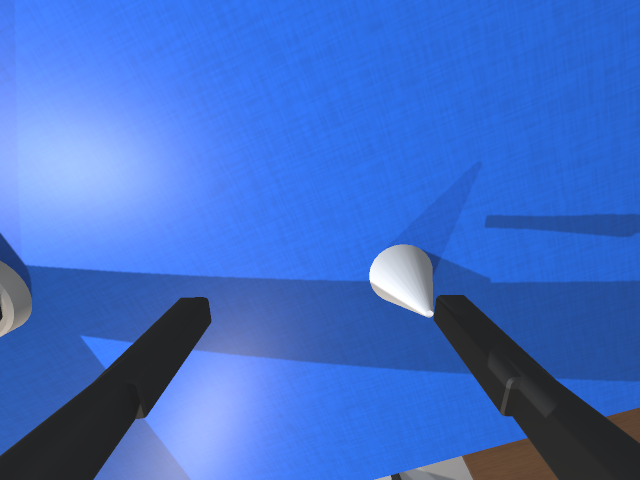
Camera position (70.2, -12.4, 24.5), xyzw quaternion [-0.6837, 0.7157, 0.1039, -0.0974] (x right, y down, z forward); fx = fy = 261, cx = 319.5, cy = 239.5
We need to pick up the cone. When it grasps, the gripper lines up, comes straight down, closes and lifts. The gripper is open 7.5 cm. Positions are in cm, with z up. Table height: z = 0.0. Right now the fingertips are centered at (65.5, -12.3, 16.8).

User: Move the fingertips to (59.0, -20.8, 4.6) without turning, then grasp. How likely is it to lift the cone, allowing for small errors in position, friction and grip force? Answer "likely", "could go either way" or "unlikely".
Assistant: likely

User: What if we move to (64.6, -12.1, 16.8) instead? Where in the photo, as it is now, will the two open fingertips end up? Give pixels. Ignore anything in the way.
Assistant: (210, 333) and (427, 331)

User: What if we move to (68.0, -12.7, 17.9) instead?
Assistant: (194, 248) and (473, 245)
